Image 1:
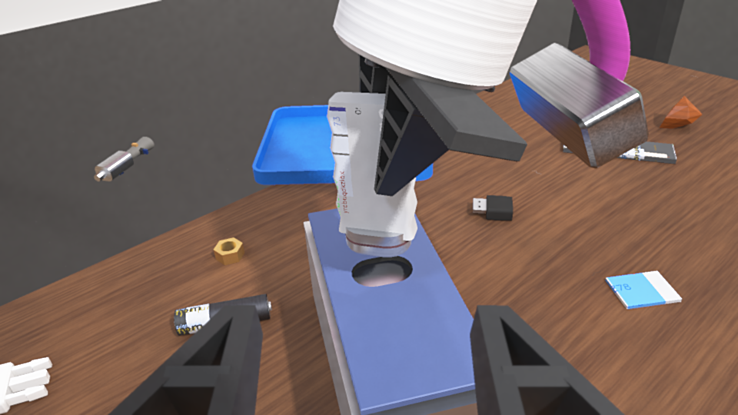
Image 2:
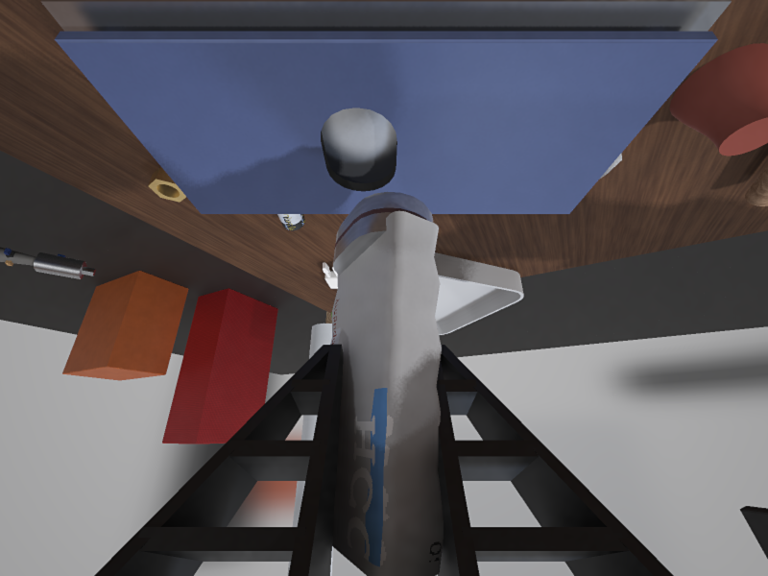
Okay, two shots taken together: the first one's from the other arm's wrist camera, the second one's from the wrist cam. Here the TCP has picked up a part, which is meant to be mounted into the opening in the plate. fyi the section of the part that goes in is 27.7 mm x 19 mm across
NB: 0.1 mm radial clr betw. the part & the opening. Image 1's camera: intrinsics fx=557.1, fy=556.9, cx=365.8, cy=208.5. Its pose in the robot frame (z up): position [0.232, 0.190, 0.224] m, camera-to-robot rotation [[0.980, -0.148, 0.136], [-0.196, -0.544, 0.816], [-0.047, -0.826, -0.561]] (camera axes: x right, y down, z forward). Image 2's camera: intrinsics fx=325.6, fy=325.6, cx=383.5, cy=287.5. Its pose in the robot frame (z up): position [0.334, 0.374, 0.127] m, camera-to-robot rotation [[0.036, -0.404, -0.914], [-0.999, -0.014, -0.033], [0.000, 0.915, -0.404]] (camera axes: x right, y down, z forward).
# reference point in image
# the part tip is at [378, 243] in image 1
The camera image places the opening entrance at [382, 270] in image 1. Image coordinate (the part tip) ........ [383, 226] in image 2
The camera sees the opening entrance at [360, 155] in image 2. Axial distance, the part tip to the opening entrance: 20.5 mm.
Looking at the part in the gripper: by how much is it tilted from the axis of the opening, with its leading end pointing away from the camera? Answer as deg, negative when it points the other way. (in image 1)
-3

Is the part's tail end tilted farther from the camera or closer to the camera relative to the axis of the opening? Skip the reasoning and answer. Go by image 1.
Farther

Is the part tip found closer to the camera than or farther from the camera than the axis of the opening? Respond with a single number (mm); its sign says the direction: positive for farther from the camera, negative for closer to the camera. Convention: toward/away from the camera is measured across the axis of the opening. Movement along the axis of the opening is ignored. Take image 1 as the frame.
-6.4

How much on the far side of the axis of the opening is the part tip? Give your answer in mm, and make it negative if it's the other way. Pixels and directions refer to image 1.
-6.4

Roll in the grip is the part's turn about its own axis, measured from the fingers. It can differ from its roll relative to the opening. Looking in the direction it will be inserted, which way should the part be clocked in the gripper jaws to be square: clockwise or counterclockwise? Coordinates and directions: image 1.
Counterclockwise

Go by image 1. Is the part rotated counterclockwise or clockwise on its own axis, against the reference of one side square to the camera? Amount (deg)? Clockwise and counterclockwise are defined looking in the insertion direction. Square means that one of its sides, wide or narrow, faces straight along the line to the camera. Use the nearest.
Clockwise, 17 degrees

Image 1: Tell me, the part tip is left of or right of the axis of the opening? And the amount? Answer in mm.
Left, 1.0 mm

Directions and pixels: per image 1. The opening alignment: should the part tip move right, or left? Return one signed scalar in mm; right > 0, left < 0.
1.0

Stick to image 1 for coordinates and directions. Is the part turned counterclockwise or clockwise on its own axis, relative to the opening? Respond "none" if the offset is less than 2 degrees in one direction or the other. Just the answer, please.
Clockwise

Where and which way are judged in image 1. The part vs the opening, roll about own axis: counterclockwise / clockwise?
Clockwise
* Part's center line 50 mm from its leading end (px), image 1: [372, 133]
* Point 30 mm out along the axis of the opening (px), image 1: [379, 215]
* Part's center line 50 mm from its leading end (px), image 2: [370, 453]
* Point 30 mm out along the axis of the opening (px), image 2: [356, 254]
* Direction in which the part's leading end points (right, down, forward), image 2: [0.05, -0.92, 0.40]
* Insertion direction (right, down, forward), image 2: [0.00, -0.91, 0.40]
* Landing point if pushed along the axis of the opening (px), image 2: [383, 162]
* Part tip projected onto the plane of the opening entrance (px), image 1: [380, 279]
